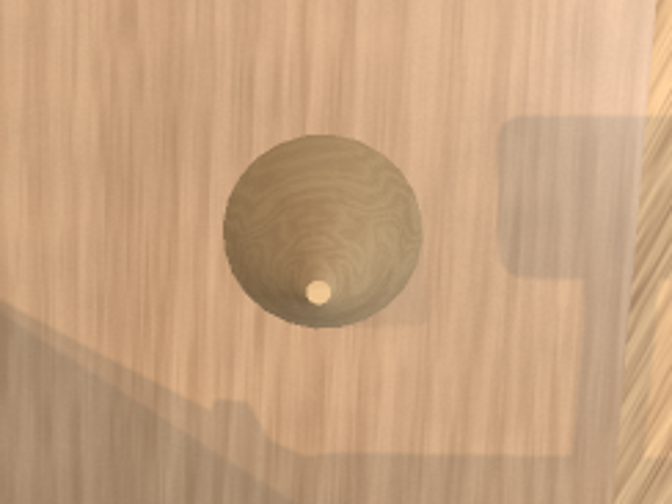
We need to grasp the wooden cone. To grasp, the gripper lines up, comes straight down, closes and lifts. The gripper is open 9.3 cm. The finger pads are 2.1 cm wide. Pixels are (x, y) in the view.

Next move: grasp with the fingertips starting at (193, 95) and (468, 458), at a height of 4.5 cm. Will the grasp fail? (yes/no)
no
